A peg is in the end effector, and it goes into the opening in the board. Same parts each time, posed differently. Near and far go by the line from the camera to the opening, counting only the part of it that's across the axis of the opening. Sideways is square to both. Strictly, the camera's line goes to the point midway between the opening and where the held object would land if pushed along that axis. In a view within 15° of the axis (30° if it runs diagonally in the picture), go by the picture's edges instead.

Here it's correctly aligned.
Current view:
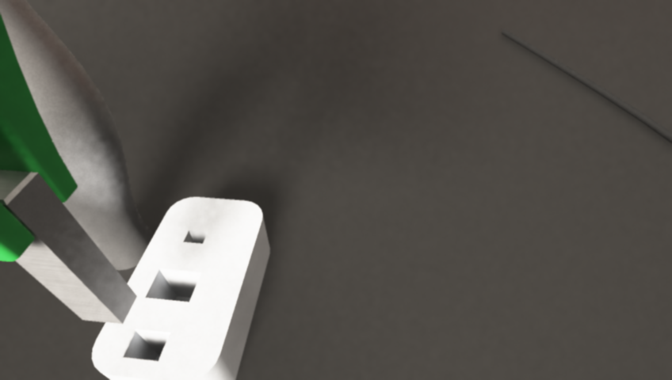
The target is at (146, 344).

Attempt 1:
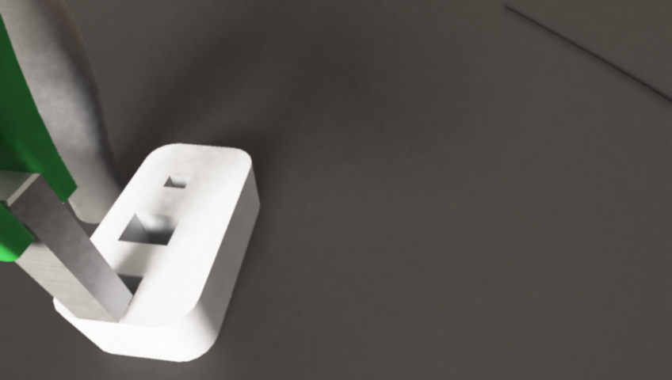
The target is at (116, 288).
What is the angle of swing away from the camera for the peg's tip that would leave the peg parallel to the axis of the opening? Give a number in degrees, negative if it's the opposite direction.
-1
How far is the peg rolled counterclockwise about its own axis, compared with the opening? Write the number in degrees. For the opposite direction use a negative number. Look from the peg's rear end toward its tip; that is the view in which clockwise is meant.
0
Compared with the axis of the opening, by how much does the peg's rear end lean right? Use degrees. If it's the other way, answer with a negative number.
1
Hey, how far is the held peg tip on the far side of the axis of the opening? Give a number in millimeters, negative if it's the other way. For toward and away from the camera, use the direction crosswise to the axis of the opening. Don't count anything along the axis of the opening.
-4
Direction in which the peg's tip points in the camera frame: [-0.03, 0.68, 0.73]

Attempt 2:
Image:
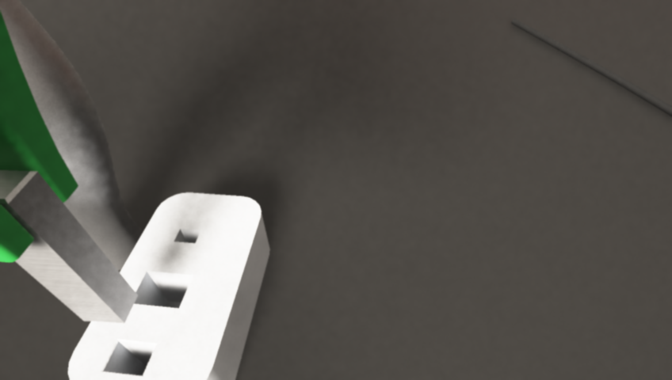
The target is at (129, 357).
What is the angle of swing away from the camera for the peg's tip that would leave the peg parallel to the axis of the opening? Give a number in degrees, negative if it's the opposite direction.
0
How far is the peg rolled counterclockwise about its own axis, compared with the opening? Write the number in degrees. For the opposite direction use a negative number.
2
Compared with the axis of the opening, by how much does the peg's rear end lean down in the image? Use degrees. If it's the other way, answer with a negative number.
0
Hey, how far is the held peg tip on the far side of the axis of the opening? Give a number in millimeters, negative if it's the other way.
6
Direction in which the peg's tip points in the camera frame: [0.01, 0.69, 0.72]

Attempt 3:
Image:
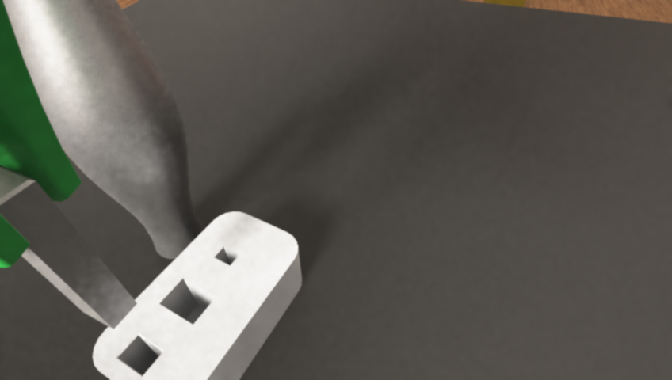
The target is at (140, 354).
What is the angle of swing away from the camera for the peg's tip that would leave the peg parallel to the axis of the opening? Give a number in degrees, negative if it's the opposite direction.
0
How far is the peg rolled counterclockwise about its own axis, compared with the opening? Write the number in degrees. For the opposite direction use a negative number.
3
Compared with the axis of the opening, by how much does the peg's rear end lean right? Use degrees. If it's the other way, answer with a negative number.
0
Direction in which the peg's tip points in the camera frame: [0.00, 0.69, 0.72]

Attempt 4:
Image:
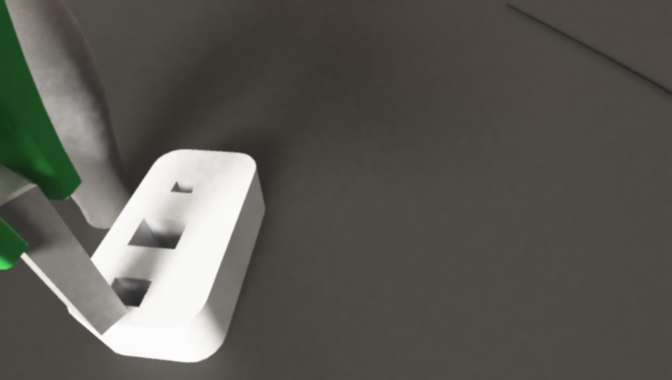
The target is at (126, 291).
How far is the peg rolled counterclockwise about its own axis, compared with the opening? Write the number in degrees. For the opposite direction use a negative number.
-25
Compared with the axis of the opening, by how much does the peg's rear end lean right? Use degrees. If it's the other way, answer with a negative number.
3
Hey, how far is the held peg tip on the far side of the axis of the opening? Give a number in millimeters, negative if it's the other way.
-5
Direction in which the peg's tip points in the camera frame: [-0.04, 0.71, 0.70]

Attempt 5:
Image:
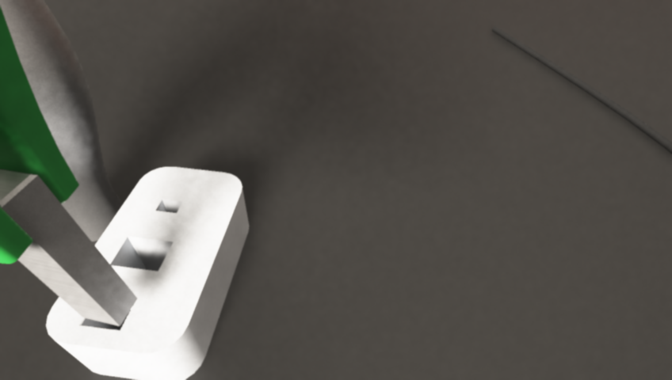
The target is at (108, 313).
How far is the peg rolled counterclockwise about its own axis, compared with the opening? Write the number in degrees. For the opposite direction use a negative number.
-6
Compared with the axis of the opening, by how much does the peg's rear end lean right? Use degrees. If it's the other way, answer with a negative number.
-2
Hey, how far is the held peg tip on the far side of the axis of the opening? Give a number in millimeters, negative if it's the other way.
-7
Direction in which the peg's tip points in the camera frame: [0.00, 0.69, 0.72]

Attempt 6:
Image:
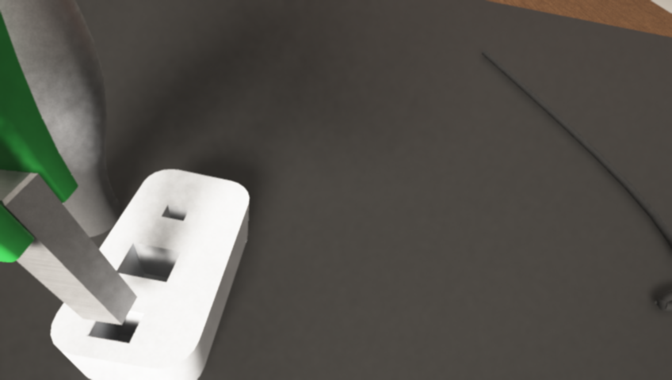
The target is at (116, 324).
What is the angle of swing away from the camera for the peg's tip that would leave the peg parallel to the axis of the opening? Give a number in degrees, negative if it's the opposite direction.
9
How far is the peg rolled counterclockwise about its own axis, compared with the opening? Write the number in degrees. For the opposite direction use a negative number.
-2
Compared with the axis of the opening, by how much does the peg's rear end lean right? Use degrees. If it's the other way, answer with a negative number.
-7
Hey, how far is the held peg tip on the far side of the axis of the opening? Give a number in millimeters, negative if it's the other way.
-1
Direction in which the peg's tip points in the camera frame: [0.00, 0.69, 0.72]

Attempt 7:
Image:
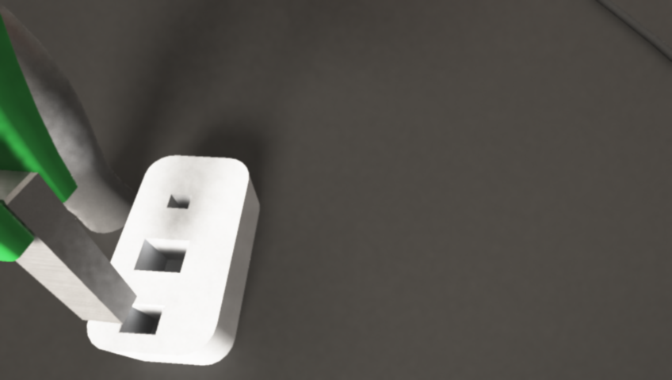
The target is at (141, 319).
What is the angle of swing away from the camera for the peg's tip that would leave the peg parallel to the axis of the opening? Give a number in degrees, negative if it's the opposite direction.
5
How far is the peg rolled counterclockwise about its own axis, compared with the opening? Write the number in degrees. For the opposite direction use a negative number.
-2
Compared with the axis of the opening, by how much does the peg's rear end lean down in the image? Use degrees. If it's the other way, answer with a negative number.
-12
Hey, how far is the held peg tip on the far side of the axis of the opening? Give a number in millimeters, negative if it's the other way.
-2
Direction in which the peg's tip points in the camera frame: [0.00, 0.69, 0.72]
